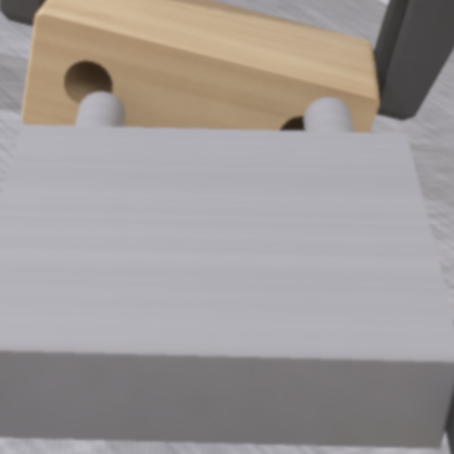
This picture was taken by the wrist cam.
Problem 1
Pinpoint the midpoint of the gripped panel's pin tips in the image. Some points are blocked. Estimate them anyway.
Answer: (214, 113)

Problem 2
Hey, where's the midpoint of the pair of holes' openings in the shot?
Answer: (195, 111)

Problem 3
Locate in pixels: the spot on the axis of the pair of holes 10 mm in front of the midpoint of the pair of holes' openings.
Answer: (188, 139)

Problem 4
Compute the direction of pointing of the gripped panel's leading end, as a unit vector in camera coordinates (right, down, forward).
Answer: [0.02, -0.63, 0.78]

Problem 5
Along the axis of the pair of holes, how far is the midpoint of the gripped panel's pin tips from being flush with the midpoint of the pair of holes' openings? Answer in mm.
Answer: 2 mm

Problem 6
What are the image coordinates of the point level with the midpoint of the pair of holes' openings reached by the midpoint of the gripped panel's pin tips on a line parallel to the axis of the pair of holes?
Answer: (216, 108)

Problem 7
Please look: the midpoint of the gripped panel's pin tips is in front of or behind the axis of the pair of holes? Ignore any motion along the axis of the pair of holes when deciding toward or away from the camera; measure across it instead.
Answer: In front

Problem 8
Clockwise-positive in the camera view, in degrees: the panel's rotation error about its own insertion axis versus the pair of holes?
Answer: -11.6°

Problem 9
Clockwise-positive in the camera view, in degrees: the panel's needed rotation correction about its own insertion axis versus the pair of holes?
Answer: 11.6°

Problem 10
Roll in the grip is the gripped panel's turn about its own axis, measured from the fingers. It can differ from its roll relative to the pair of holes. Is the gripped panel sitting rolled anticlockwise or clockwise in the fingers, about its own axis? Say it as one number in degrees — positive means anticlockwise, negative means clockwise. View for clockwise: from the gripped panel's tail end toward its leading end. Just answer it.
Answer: 0.0

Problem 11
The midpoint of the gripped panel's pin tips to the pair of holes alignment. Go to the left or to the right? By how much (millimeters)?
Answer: Left, 3 mm

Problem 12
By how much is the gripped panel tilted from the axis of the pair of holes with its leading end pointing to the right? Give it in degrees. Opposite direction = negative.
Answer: -6.2

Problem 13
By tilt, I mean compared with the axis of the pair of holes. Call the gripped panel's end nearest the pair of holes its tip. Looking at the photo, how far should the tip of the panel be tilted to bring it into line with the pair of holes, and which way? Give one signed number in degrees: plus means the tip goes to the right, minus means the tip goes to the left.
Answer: 6.2°

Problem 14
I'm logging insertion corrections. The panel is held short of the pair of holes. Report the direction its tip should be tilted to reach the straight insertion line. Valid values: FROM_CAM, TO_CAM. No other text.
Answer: FROM_CAM

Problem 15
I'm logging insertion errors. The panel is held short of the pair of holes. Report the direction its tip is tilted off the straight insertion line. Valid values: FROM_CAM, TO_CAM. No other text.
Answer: TO_CAM

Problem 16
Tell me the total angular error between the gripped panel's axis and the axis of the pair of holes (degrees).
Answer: 9.0 degrees
